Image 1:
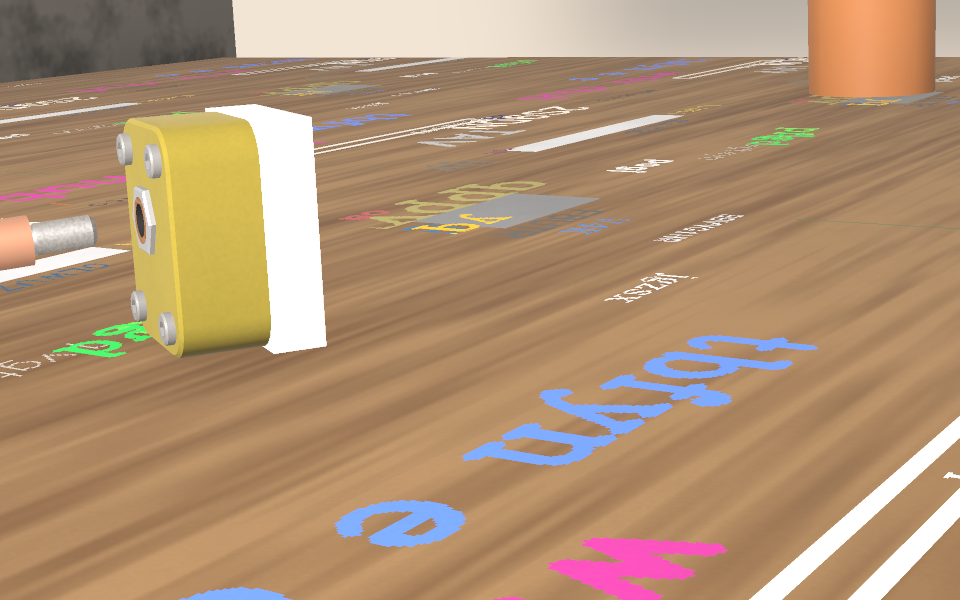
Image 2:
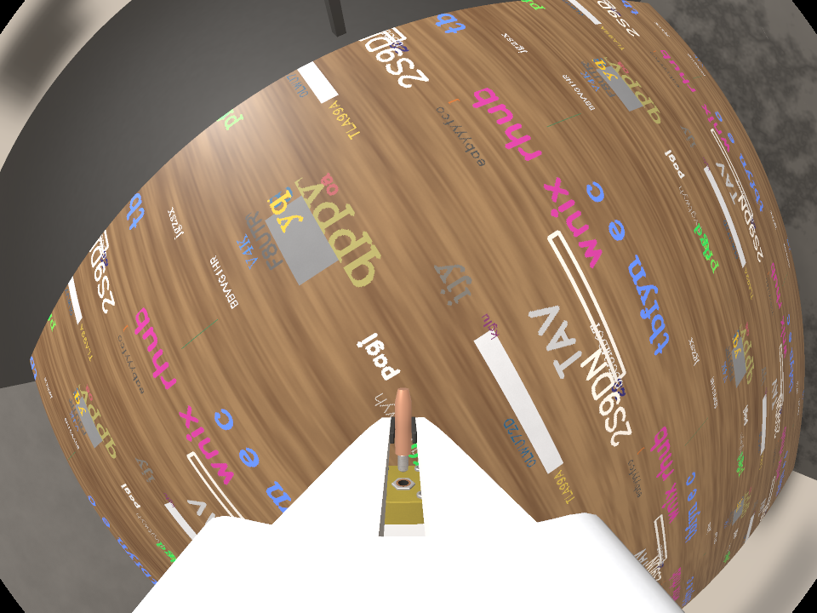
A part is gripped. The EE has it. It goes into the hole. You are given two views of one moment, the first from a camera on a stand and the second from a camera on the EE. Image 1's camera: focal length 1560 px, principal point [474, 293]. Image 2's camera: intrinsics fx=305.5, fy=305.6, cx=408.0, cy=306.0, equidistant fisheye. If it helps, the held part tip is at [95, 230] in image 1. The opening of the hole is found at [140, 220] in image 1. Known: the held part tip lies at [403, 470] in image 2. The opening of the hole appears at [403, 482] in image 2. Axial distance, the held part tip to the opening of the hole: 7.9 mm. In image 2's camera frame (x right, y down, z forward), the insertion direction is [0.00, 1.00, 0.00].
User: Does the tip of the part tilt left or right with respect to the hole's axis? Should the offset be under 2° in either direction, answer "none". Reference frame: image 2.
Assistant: none
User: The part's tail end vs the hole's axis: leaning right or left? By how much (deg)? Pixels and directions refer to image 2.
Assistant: right, 0.4°
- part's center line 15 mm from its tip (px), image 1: [5, 244]
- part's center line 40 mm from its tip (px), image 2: [403, 401]
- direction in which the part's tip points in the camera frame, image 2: [-0.01, 1.00, -0.05]
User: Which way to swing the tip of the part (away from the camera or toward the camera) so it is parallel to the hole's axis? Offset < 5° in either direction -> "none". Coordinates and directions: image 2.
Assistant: none
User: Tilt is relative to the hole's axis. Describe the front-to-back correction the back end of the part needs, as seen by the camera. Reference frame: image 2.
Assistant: Leaning toward the camera
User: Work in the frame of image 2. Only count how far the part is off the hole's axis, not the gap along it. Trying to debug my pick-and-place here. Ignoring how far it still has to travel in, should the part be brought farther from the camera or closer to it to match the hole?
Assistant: Closer
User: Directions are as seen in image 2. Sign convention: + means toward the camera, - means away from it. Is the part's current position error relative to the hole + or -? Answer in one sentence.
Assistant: The error is -.
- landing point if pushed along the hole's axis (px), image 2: [403, 482]
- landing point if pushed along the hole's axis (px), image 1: [140, 224]
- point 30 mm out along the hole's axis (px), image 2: [403, 435]
